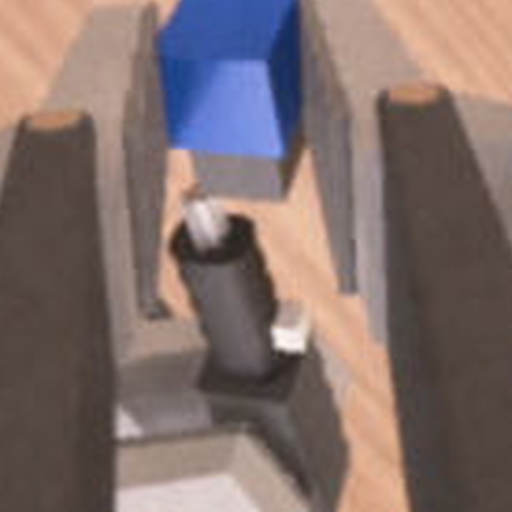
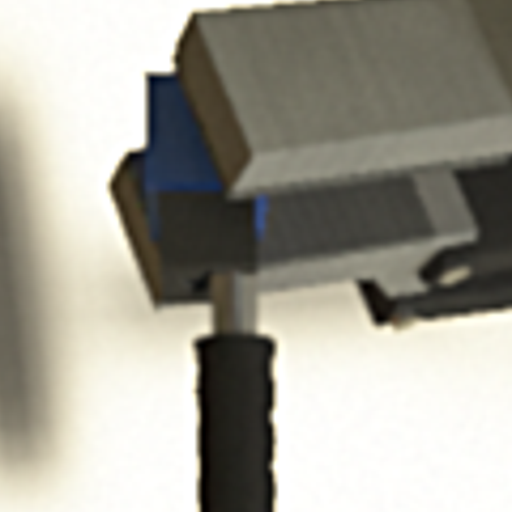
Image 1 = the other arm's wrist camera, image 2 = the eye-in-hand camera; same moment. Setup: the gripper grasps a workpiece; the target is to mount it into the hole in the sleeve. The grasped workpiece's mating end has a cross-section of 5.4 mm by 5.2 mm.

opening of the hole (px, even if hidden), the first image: [254, 169]
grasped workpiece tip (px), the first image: [195, 194]
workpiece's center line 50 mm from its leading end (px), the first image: [279, 422]
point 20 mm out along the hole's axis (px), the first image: [276, 274]
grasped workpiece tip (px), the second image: [234, 278]
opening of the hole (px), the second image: [208, 284]
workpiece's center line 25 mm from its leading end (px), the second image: [236, 492]
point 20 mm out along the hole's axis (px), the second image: [214, 443]
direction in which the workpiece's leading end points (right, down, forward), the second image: [-0.01, -0.99, 0.10]
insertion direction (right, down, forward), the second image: [-0.04, -0.98, 0.17]
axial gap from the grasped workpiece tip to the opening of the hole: 2.7 mm
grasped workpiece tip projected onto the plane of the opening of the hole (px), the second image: [233, 255]
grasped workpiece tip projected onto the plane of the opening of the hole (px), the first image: [191, 178]

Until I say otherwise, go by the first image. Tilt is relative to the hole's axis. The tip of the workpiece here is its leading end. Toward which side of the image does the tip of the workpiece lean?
Left
